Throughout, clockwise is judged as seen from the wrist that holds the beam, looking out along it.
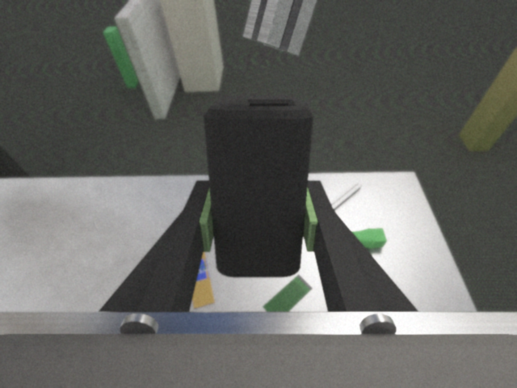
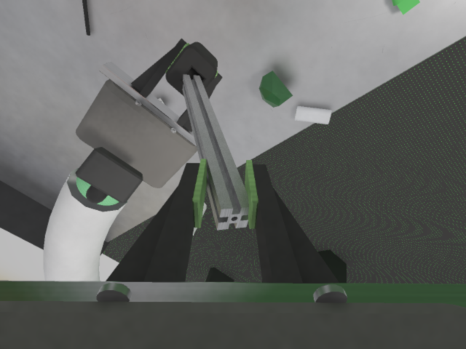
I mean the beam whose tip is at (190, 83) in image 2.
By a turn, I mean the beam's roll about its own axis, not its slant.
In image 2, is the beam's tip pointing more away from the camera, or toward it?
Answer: Away
